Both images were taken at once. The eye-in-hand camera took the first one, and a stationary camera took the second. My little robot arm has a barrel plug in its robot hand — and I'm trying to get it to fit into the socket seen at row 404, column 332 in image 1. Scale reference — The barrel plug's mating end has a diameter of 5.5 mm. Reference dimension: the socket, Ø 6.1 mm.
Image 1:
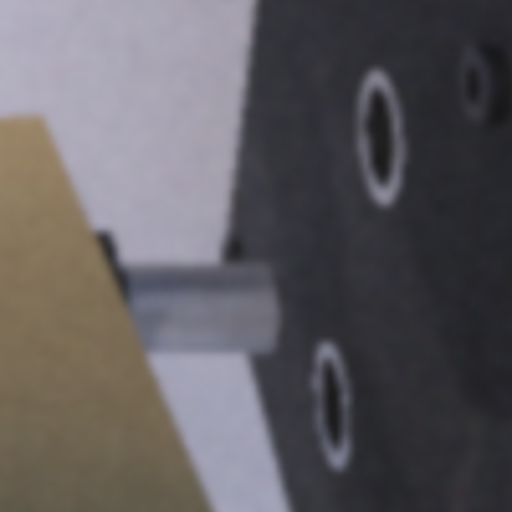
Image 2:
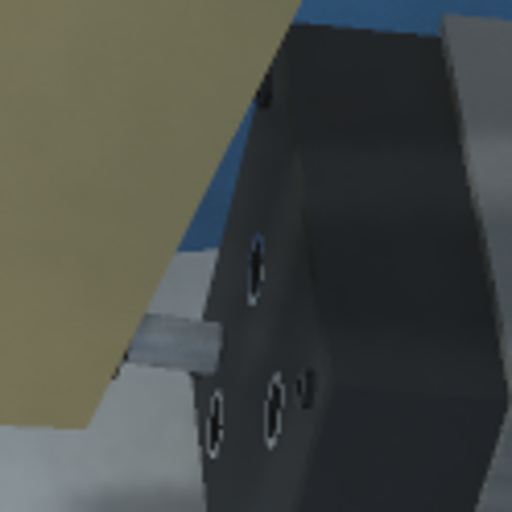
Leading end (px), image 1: (278, 307)
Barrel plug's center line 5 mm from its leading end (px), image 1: (201, 307)
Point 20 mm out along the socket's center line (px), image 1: (34, 412)
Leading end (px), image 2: (223, 350)
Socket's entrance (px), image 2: (274, 409)
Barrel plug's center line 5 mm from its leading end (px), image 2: (176, 343)
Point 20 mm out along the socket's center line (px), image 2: (84, 393)
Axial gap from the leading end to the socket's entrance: 4.7 mm
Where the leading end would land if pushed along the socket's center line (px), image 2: (266, 354)
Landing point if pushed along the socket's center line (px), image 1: (350, 306)
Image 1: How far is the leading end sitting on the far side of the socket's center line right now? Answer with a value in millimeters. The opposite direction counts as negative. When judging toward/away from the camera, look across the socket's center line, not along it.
-6.4
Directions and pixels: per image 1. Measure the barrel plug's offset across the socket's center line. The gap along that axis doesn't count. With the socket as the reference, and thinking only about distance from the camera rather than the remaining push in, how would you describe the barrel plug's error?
Closer to the camera than the target
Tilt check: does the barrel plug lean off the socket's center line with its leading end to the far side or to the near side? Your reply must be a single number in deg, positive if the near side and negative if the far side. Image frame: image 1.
-3
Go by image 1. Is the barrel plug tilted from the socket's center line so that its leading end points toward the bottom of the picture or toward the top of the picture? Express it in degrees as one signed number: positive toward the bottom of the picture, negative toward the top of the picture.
1
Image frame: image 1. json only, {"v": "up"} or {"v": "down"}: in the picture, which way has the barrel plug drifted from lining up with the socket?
{"v": "up"}
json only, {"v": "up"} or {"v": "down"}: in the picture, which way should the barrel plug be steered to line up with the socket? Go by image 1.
{"v": "down"}
